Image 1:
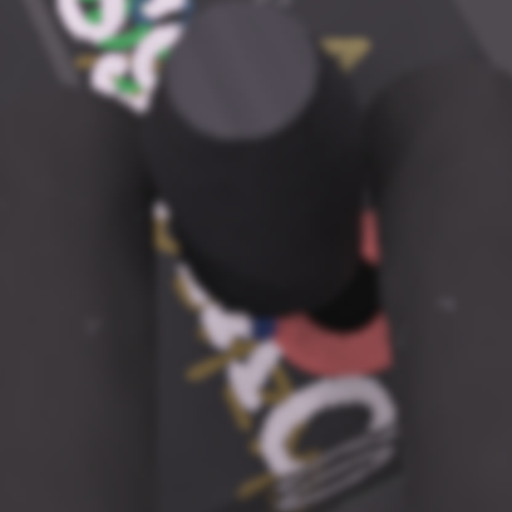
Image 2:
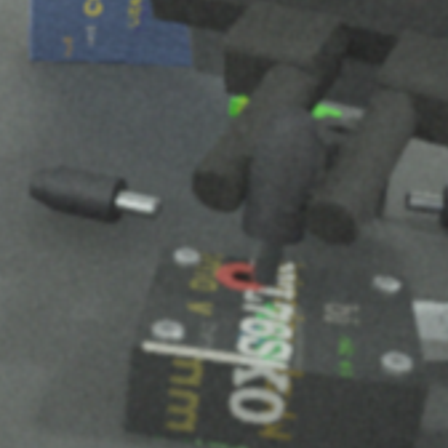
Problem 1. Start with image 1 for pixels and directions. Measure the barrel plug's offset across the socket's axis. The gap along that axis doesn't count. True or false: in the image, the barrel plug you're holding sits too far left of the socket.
True
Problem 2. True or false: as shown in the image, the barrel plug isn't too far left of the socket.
False
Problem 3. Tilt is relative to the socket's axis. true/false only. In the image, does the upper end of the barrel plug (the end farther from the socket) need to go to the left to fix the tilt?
false
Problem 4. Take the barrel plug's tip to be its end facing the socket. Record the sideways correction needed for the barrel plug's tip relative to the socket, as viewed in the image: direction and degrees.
Left, 3°
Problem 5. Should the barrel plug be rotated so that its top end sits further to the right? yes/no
yes
